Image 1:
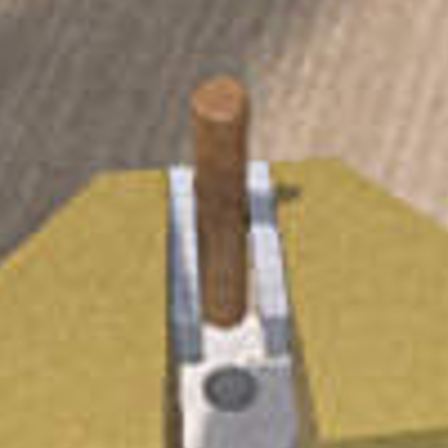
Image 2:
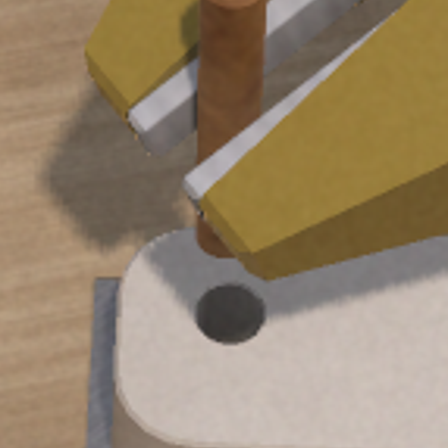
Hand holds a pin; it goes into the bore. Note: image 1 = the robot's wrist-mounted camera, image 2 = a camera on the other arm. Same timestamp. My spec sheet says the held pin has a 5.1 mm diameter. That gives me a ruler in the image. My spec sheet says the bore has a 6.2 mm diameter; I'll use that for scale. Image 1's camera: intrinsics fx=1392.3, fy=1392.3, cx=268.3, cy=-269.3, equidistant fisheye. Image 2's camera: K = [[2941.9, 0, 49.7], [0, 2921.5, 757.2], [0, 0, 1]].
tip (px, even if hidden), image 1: (224, 313)
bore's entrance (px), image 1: (230, 387)
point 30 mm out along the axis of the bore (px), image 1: (218, 236)
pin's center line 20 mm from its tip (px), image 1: (222, 198)
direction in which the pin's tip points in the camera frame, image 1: [-0.01, 0.85, 0.53]
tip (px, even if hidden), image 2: (225, 236)
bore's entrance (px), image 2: (229, 313)
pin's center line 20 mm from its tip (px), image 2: (230, 94)
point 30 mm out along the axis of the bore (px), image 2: (249, 118)
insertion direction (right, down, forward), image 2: [0.00, 0.39, 0.92]
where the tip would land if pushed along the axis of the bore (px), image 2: (217, 320)
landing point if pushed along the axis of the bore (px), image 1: (229, 377)

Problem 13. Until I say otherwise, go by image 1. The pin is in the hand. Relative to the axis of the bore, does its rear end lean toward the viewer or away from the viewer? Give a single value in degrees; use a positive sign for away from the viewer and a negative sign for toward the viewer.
1

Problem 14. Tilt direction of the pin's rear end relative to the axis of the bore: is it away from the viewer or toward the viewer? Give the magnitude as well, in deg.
away, 1°

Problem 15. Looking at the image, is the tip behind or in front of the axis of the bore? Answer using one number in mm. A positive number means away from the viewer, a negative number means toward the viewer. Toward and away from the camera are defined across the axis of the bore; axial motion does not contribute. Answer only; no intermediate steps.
1.4

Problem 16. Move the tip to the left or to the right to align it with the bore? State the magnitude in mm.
0.0 mm

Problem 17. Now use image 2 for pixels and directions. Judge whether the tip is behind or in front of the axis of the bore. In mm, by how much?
in front, 0.9 mm

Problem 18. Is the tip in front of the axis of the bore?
yes
